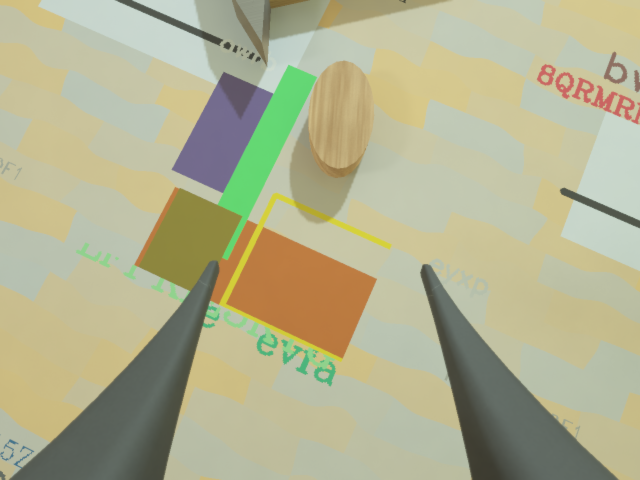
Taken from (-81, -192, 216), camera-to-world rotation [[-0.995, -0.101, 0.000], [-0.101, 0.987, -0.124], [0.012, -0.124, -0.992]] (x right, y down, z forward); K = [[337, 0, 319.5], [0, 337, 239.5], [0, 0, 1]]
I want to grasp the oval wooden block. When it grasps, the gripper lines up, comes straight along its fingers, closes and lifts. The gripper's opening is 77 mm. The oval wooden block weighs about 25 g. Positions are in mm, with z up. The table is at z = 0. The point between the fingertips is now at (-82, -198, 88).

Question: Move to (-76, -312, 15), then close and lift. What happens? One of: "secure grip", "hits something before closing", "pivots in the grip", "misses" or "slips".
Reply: secure grip

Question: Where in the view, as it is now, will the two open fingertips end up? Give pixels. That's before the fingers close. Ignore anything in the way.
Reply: (266, 91) and (387, 93)

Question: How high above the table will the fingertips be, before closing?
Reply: 15 mm

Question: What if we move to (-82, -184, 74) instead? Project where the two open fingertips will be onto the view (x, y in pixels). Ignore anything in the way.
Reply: (223, 300) and (409, 303)

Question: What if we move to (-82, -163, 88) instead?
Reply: (205, 361) and (415, 364)

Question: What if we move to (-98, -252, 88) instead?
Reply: (276, 135) and (469, 139)

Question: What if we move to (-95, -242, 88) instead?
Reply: (266, 159) and (460, 162)
